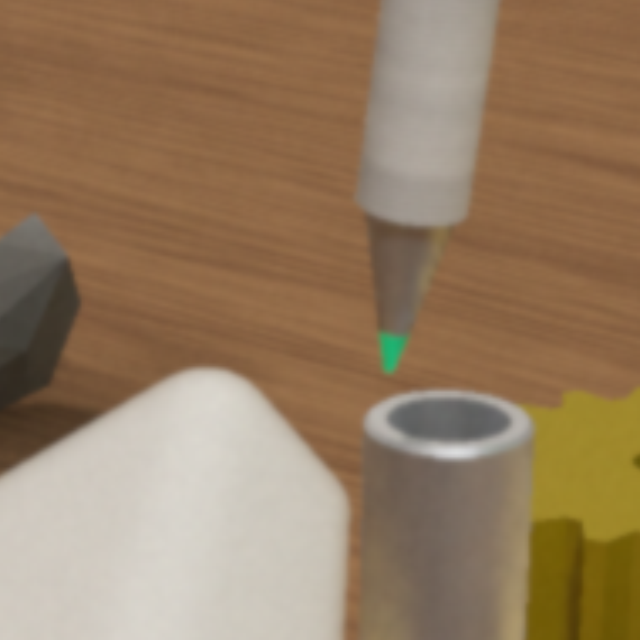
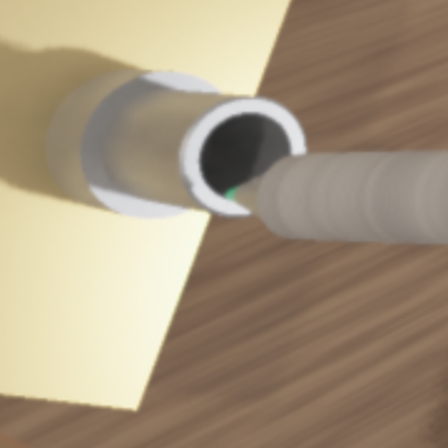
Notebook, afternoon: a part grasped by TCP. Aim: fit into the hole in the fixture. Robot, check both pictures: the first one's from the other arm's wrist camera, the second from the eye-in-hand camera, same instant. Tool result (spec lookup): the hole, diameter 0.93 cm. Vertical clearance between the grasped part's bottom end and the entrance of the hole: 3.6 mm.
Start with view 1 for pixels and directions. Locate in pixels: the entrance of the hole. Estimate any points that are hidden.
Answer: [449, 419]
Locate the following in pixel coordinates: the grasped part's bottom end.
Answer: [388, 370]
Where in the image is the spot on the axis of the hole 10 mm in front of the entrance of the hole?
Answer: [453, 289]
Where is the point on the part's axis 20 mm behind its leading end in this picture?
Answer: [425, 107]
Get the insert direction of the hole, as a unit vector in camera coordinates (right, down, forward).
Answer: [-0.03, 0.91, 0.40]
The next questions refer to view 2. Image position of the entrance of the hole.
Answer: [246, 156]
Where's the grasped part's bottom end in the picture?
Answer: [229, 195]
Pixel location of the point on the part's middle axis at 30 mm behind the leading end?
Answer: [406, 196]
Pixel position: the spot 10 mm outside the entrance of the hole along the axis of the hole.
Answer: [290, 162]
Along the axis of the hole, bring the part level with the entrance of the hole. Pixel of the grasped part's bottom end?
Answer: [214, 192]
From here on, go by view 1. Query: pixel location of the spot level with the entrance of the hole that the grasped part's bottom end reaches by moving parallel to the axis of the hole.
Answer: [387, 415]
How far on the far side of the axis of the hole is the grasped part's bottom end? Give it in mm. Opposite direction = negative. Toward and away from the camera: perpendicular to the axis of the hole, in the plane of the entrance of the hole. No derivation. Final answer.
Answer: 0.3
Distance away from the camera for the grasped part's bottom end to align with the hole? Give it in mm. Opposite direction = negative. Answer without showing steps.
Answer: -0.3
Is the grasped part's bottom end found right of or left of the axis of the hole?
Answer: Left
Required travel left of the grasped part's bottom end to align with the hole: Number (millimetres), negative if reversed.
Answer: -4.5
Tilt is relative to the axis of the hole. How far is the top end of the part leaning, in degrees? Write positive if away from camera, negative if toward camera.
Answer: -2°
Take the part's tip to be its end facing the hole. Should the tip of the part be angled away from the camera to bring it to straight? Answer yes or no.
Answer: no
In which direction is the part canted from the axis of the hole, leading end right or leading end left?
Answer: Left
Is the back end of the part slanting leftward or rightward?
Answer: It slants rightward.
